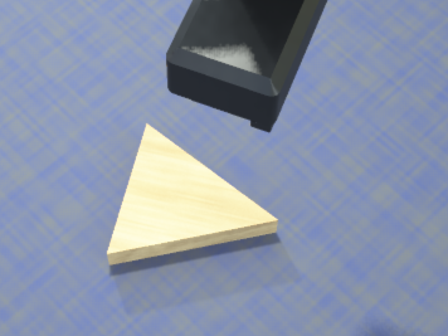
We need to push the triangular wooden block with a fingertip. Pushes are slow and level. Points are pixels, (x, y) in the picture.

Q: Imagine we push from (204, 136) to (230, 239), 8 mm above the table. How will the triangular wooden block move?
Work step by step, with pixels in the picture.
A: In the picture, it goes mostly down.
The center of mass is at (177, 204).
The push's line passes right of the center of mass.
Pushing down, right of the center of mass, turns it clockwise.
Answer: It slides, and turns clockwise by about 30° (seen from above).
